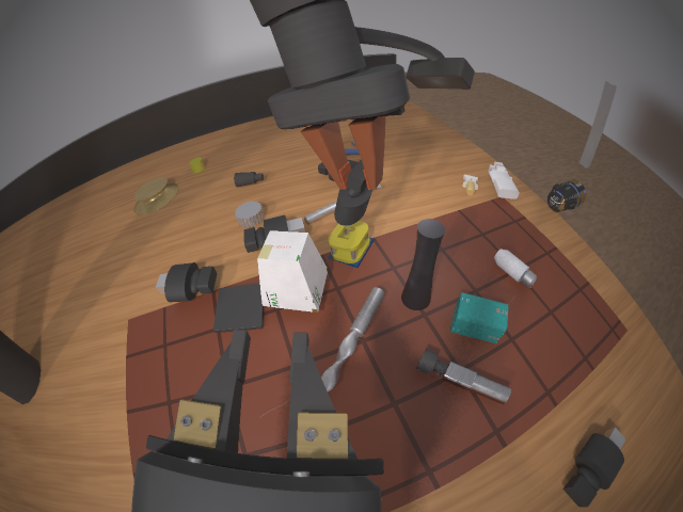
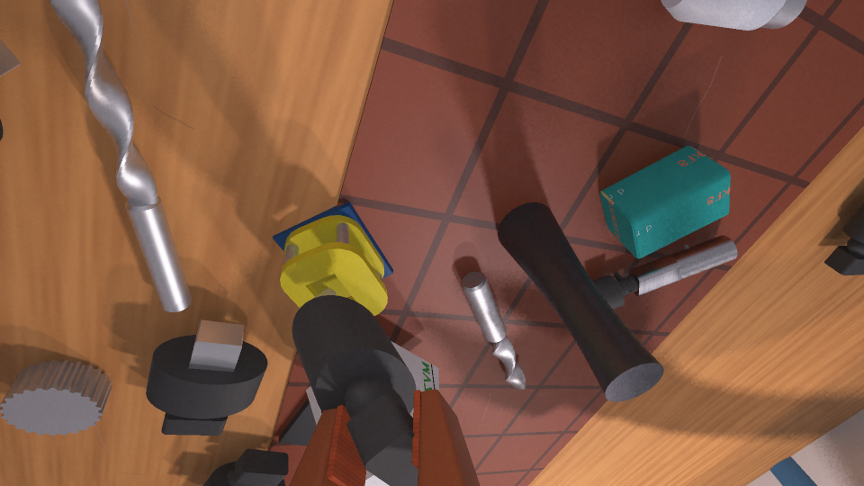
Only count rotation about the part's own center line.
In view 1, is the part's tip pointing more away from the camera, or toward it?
Away

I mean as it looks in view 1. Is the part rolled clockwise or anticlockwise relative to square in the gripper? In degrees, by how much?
Clockwise, 1°

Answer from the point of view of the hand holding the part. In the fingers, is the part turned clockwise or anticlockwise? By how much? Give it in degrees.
Clockwise, 1°

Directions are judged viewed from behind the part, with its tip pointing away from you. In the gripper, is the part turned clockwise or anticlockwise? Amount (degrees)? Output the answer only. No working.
Clockwise, 1°
